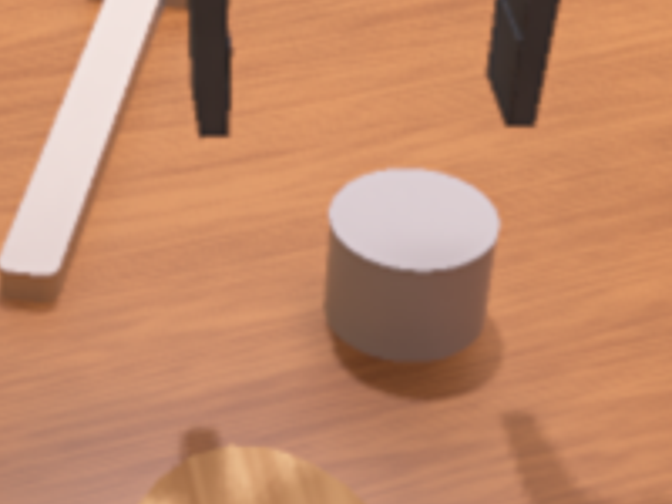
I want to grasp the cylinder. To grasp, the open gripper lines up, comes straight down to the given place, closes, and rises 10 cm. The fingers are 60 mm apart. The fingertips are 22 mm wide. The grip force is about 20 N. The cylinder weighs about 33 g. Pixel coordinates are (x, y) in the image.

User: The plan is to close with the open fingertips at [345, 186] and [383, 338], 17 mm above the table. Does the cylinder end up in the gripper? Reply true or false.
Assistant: true
